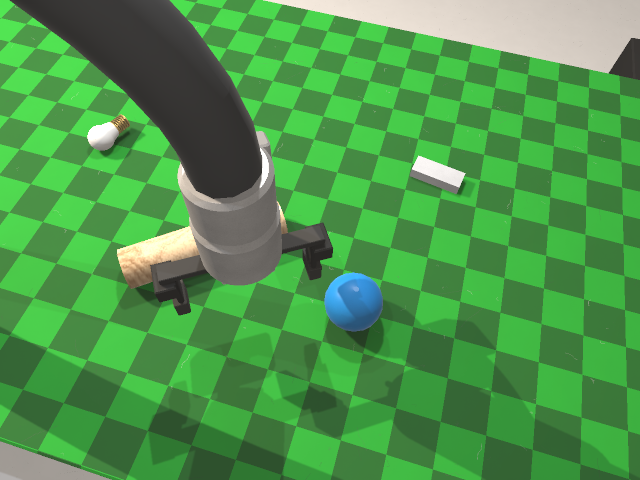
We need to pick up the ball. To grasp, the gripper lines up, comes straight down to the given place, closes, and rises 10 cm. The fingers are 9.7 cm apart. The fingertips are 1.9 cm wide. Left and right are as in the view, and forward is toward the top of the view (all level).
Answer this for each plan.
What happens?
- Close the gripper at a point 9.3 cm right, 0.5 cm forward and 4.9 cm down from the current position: It's held firmly, and lifts cleanly.
